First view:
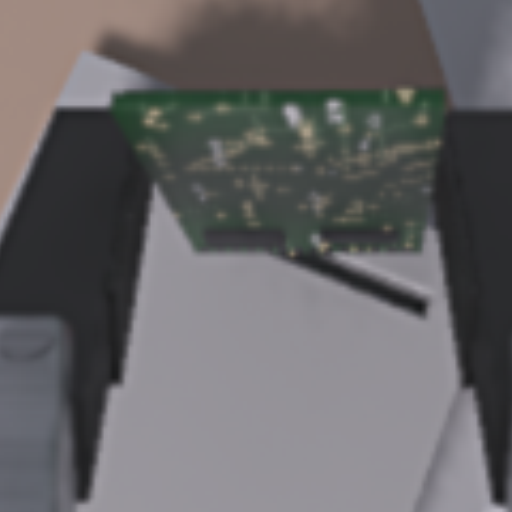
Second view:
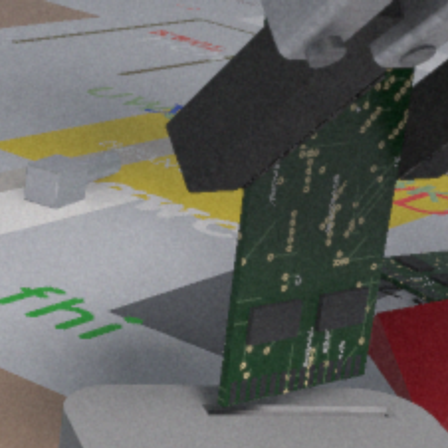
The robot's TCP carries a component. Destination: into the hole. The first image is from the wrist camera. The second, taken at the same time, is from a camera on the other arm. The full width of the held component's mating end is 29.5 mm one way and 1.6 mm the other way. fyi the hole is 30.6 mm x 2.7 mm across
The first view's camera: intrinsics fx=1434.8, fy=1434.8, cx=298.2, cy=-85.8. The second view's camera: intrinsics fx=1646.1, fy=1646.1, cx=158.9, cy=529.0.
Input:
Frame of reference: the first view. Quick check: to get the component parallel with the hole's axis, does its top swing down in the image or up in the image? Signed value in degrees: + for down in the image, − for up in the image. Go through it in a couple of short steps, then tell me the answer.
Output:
Tip at (308, 247)
50 mm back along its center line: (287, 149)
If it were straight, that would be at (303, 155)
The difference has a component of 6.7 px up in the image
At about 9.96 px/mm, that's 6.7 / 9.96 = 0.7 mm
Its top leans asin(0.7 / 50) = 1° that way, so its tip points down in the image
Final answer: 1
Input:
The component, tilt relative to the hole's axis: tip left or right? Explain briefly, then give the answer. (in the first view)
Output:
Tip at (308, 247)
50 mm back along its center line: (287, 149)
If it were straight, that would be at (303, 155)
The difference has a component of 16.0 px left
At about 10.12 px/mm, that's 16.0 / 10.12 = 1.6 mm
Its top leans asin(1.6 / 50) = 2° that way, so its tip points right
Final answer: Right
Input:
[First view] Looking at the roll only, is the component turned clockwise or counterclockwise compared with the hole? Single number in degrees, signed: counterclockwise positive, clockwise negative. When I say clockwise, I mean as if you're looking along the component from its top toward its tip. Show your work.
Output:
Across its tip, its midline runs from (195, 247) to (421, 247)
Matched to the hole, that would run from (205, 205) to (414, 291)
So it's rolled about 22° counterclockwise
Final answer: 22
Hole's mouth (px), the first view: (320, 260)
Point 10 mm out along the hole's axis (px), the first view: (320, 246)
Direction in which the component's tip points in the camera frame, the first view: [0.05, 0.41, 0.91]
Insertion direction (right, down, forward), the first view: [0.02, 0.39, 0.92]
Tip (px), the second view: (292, 389)
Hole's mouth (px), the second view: (300, 411)
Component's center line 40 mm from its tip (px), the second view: (329, 137)
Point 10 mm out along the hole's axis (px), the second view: (311, 352)
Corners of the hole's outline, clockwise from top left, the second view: (206, 406), (386, 408), (392, 415), (211, 413)
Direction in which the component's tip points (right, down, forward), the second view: [-0.10, 0.88, 0.47]
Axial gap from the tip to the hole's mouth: 3.5 mm
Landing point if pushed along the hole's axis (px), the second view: (289, 409)
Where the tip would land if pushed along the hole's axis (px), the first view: (308, 252)
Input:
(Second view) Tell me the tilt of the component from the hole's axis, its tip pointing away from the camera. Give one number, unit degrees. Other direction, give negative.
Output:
1
